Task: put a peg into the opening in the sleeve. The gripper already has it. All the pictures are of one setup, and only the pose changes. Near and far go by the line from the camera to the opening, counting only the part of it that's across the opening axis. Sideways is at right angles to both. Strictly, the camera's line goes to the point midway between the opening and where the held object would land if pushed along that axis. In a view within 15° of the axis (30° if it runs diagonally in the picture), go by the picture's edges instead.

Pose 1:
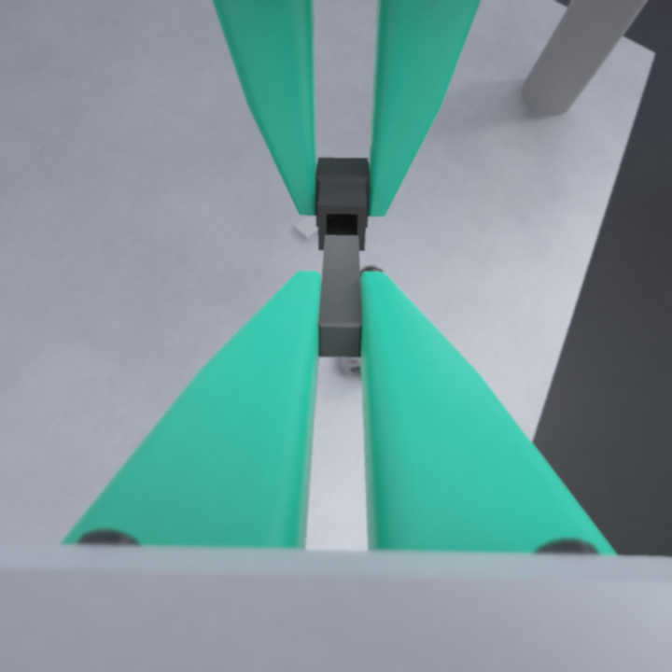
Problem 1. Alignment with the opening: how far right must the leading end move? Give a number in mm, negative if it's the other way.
0.0

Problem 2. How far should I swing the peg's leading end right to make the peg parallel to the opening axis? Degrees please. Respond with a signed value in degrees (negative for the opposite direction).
0
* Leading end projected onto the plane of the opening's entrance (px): [341, 228]
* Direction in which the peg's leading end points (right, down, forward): [0.02, -0.59, 0.81]
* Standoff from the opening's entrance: 12.1 mm

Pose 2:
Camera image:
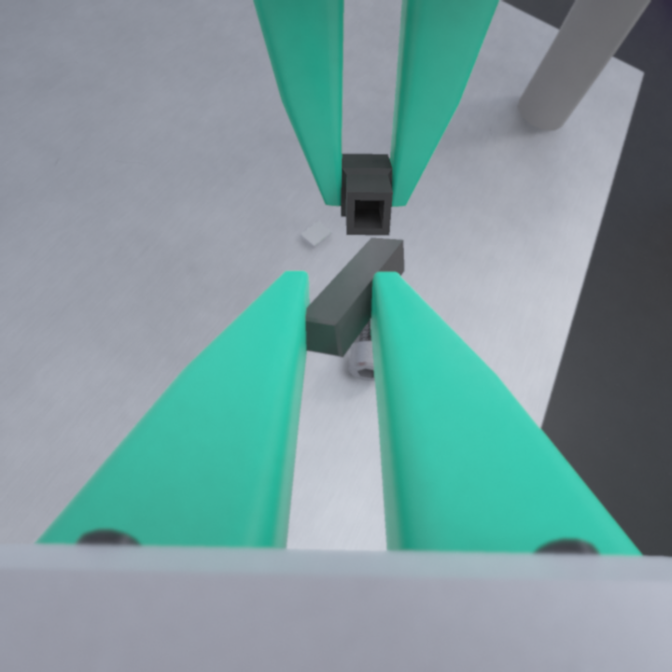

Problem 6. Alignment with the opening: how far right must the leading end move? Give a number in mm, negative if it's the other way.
-3.4

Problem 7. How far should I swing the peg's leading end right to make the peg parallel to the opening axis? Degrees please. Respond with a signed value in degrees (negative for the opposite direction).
-24
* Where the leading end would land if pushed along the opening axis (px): [381, 214]
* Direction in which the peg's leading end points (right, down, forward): [0.42, -0.54, 0.73]
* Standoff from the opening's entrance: 25.9 mm

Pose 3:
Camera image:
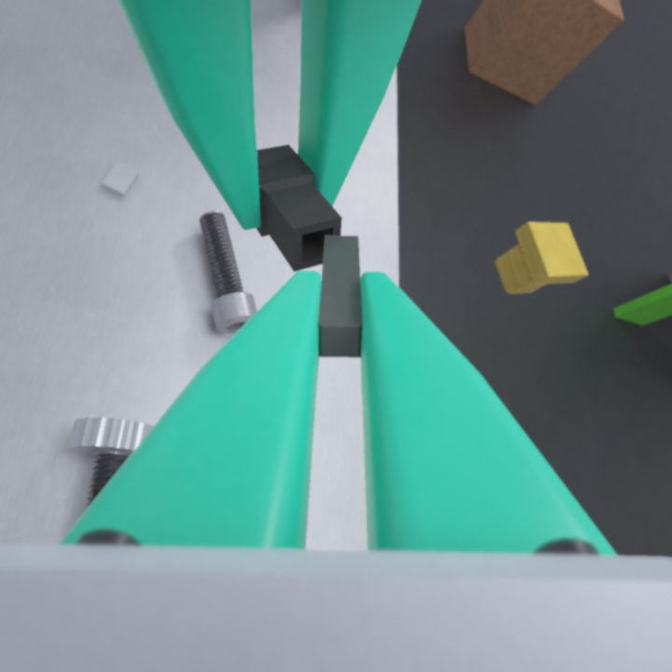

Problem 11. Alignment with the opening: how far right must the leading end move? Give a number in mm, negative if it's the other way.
-3.9

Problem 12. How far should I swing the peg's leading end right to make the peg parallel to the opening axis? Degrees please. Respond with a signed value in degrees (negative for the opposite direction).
-17
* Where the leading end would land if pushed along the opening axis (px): [335, 242]
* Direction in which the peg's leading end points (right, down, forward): [0.02, -0.59, 0.81]
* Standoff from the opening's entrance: 3.2 mm

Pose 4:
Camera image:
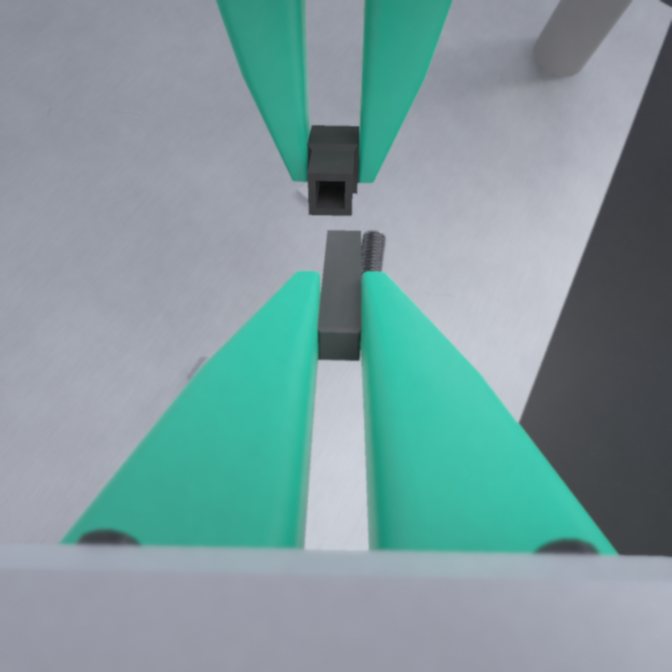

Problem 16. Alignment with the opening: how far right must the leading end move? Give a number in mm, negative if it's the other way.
-4.5

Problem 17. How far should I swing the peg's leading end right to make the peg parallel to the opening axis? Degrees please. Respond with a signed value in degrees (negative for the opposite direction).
0
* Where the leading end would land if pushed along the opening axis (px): [346, 196]
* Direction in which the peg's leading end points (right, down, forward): [0.04, -0.65, 0.76]
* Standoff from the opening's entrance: 26.2 mm

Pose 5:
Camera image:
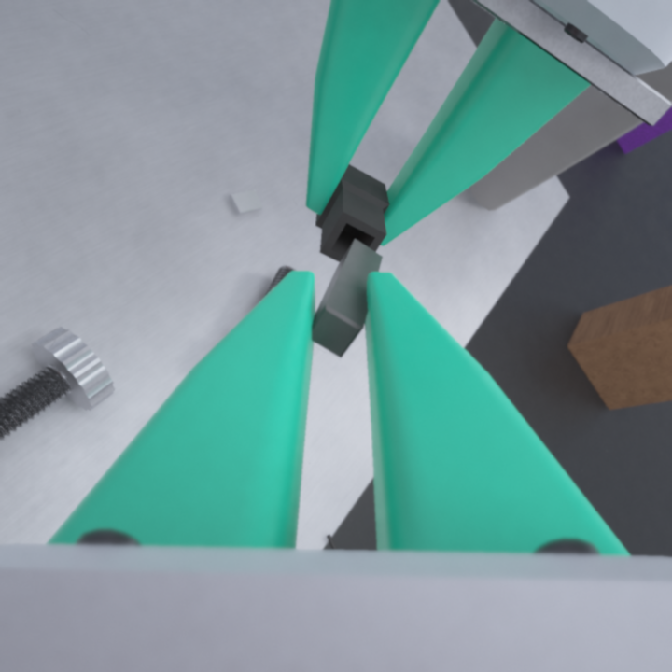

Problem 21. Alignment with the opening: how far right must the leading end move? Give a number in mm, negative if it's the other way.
-1.7

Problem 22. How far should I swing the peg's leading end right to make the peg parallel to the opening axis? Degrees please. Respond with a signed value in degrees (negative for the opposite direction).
-9
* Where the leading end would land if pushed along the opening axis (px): [359, 248]
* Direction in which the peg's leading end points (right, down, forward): [0.18, -0.49, 0.86]
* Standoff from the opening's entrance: 6.5 mm

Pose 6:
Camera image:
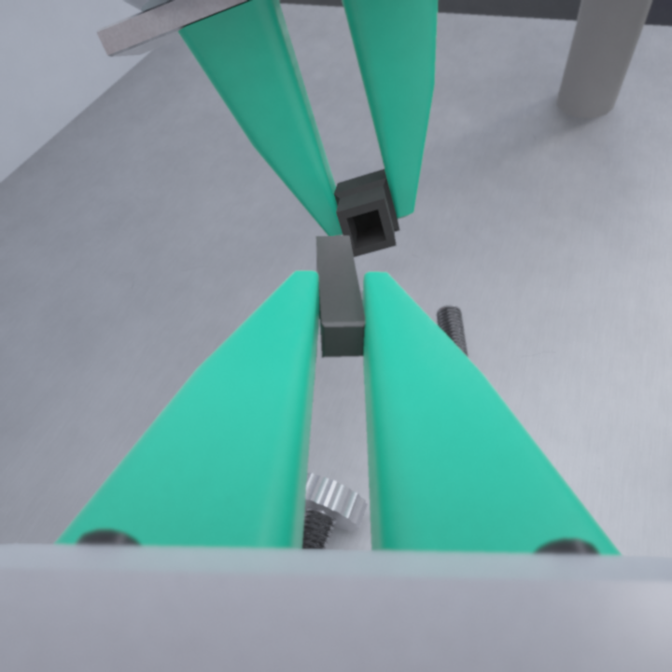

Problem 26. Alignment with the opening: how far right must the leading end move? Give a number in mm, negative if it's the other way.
7.6

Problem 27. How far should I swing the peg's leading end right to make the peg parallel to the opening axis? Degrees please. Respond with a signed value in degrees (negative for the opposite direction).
8
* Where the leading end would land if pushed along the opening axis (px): [335, 239]
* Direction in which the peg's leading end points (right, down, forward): [-0.06, -0.59, 0.81]

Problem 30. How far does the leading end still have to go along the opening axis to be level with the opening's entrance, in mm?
Can't tell exactly when looking along the axis: roughly 7 to 21 mm. A look from the side would settle it.

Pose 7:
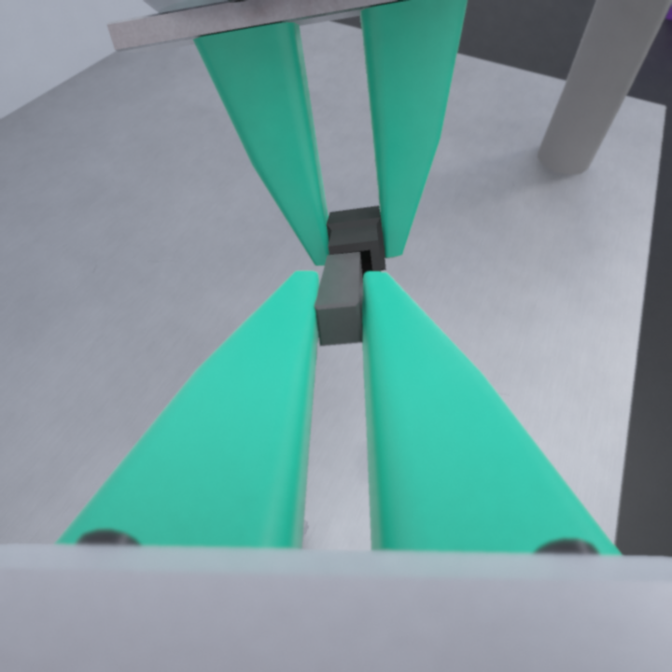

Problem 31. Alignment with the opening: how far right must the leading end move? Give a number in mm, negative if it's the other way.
2.6

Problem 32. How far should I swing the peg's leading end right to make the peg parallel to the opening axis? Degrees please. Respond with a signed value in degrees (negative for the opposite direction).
0
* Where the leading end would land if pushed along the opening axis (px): [345, 264]
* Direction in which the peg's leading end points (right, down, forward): [0.05, -0.40, 0.92]
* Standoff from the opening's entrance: 3.7 mm

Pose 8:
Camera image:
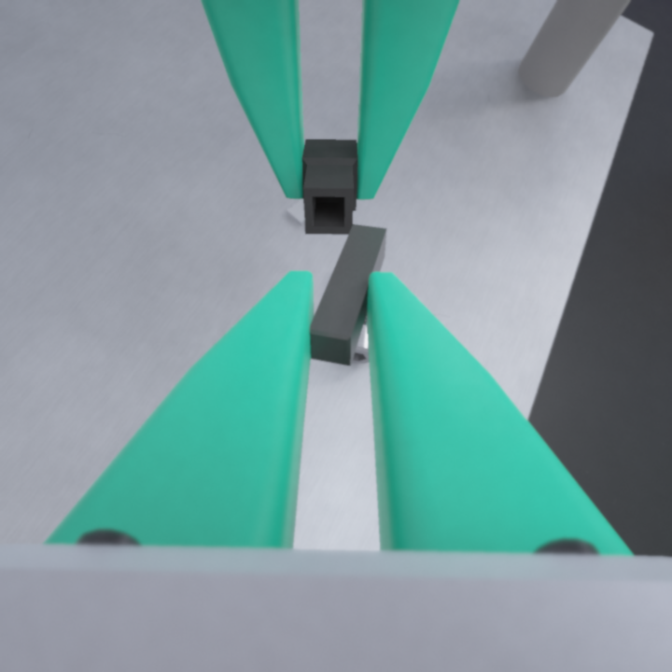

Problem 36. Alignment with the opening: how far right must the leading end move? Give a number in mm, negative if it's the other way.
-9.9

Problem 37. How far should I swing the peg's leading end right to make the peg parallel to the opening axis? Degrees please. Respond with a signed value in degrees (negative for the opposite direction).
-14
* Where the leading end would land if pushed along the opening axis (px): [367, 215]
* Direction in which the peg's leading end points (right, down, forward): [0.25, -0.68, 0.69]
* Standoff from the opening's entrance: 13.5 mm
